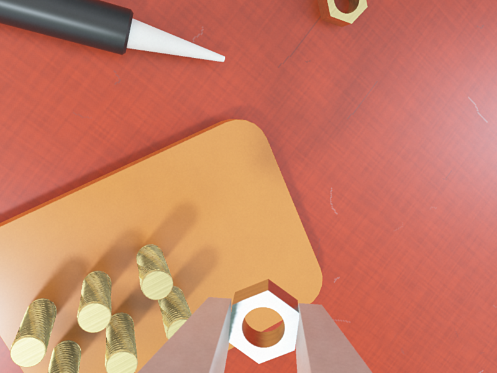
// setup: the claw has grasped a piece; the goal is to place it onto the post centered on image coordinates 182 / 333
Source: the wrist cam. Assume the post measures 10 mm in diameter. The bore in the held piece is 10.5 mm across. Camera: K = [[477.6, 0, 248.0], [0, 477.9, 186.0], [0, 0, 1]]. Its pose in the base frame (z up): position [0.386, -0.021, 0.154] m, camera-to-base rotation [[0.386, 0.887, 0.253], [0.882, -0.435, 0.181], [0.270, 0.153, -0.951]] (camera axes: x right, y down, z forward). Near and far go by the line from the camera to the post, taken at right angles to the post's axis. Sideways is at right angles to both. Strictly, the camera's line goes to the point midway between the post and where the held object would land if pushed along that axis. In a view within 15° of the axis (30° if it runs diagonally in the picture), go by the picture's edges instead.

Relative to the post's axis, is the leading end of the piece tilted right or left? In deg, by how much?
right, 17 degrees
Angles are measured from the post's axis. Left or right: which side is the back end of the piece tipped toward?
Left
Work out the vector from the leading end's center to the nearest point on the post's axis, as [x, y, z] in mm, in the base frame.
[10.5, -23.0, 0.0]
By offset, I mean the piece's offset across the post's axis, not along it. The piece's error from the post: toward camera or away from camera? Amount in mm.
Toward camera, 10.5 mm.
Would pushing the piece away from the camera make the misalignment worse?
No
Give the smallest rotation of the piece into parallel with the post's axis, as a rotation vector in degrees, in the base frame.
[-17, 8, 0]
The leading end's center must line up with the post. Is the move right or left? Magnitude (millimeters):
left, 23.0 mm
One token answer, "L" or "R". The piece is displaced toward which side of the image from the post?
R
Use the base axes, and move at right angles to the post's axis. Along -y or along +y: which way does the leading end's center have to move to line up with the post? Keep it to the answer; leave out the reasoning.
-y
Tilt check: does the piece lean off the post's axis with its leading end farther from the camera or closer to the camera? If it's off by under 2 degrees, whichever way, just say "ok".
farther
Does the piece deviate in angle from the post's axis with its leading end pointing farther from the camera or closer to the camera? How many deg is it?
farther, 8 degrees
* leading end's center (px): (264, 312)
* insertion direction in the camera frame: [-0.27, -0.15, 0.95]
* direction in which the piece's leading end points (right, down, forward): [0.06, -0.16, 0.99]
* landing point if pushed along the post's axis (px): (233, 271)
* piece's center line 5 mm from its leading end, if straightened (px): (270, 321)
